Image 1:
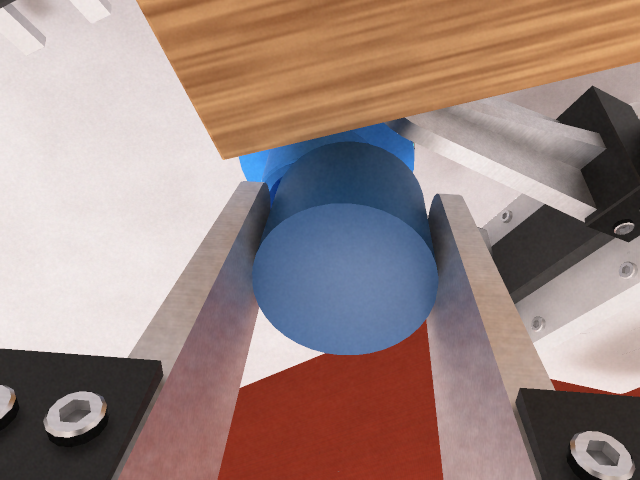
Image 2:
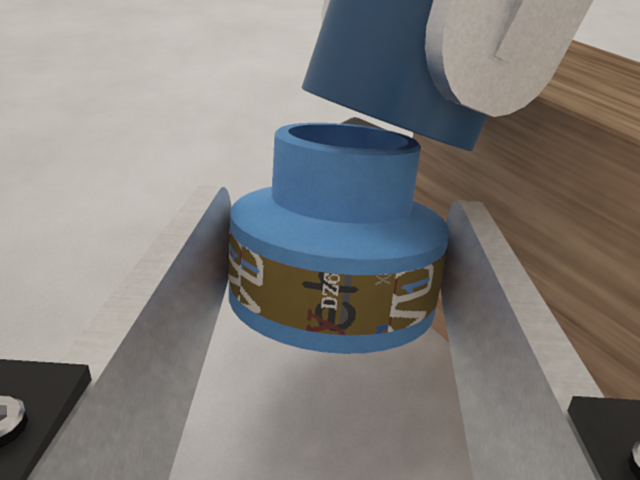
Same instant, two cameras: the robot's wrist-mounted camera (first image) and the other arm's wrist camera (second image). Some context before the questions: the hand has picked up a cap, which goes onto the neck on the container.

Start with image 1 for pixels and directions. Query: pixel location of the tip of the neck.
(317, 207)
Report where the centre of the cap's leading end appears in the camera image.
(349, 211)
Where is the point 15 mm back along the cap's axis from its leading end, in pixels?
(346, 246)
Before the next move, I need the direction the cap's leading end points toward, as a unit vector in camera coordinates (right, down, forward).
[0.07, -0.52, 0.85]
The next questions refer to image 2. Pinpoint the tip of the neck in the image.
(348, 135)
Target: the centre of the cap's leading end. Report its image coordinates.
(386, 119)
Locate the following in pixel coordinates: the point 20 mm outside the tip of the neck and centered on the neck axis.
(358, 28)
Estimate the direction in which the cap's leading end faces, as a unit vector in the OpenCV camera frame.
[-0.33, 0.91, 0.26]
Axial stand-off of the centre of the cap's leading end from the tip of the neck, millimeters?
4.6 mm
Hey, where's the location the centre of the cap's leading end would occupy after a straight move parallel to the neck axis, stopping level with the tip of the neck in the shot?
(383, 143)
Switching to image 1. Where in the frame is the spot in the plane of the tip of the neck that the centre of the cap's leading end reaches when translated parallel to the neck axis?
(350, 198)
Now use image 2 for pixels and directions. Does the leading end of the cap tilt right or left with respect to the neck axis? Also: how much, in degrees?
14° left
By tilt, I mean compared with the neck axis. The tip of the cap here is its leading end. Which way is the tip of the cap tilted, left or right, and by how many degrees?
Left, 14 degrees
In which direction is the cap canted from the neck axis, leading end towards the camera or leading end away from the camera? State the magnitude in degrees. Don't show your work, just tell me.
6° towards
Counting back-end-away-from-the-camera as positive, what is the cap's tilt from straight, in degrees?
6 degrees
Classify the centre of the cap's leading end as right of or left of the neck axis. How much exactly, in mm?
7.0 mm right
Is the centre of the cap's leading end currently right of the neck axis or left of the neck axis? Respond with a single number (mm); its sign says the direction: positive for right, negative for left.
+7.0
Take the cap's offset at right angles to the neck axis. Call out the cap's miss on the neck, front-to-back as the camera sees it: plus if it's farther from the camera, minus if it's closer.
-4.8 mm
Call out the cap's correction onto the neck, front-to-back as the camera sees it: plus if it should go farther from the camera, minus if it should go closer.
+4.8 mm
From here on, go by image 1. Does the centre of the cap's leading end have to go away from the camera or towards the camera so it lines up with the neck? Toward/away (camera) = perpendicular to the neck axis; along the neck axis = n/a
away
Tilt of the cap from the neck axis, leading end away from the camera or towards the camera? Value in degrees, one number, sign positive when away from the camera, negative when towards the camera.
+15
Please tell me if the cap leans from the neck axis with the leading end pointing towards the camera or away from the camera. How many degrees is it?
15° away
